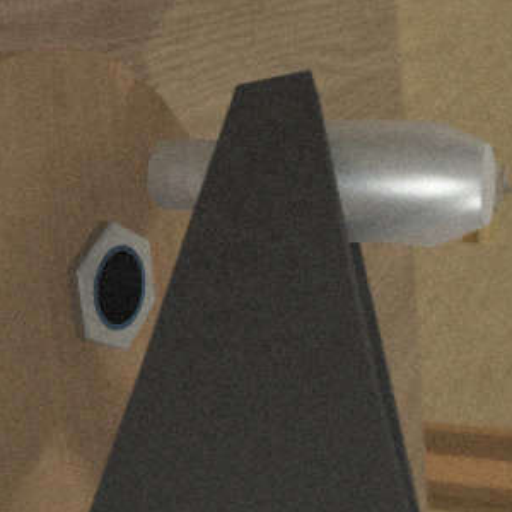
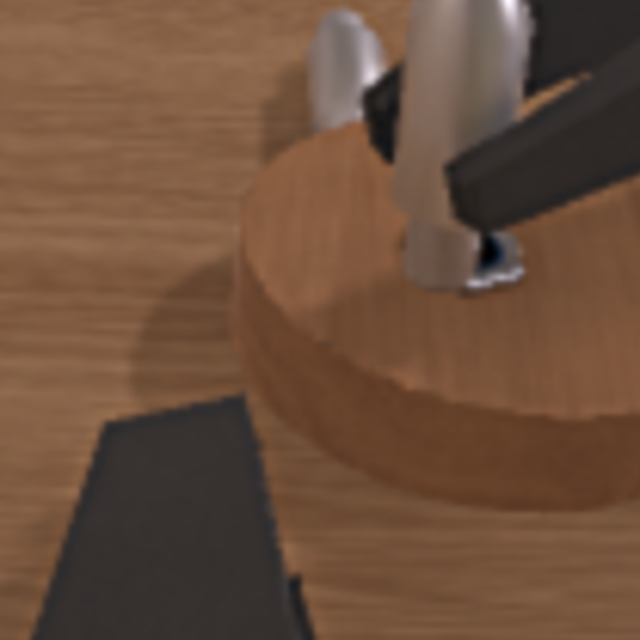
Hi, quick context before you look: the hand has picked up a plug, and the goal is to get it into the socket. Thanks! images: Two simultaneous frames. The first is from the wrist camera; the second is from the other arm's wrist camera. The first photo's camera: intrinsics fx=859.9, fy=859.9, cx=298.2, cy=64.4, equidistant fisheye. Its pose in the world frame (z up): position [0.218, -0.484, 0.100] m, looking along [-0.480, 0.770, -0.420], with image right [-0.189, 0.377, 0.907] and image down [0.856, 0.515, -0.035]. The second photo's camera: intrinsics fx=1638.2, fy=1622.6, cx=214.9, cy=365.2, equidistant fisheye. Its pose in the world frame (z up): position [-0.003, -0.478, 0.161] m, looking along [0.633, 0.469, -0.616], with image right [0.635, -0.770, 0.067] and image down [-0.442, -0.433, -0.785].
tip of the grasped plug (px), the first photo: (157, 173)
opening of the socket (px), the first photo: (120, 287)
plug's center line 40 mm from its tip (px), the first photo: (416, 183)
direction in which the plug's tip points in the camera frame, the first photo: [-0.92, 0.02, 0.39]
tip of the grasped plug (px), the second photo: (437, 279)
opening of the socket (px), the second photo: (463, 247)
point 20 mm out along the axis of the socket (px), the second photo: (483, 139)
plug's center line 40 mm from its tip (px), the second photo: (469, 34)
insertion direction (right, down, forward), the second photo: [-0.07, 0.79, 0.62]
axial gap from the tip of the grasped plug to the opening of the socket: 5.0 mm
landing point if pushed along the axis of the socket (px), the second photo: (432, 306)
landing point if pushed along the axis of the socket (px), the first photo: (130, 172)
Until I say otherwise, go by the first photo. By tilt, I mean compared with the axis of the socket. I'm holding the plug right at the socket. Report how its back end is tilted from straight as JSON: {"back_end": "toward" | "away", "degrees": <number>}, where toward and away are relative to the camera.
{"back_end": "away", "degrees": 2.1}
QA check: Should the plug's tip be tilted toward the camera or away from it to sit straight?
The tip should be tilted 2.1° away from the camera.
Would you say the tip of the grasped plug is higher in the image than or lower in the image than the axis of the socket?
higher
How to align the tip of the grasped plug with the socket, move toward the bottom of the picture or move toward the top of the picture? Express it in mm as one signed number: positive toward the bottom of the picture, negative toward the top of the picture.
17.8
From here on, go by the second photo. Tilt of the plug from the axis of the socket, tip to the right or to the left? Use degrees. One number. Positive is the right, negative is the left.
2.0
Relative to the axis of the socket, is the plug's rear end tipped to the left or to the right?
left
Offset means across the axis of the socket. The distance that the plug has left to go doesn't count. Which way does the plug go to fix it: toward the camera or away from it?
Away from the camera, 17.6 mm.
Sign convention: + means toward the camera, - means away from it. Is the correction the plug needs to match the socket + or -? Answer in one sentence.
The correction is -.
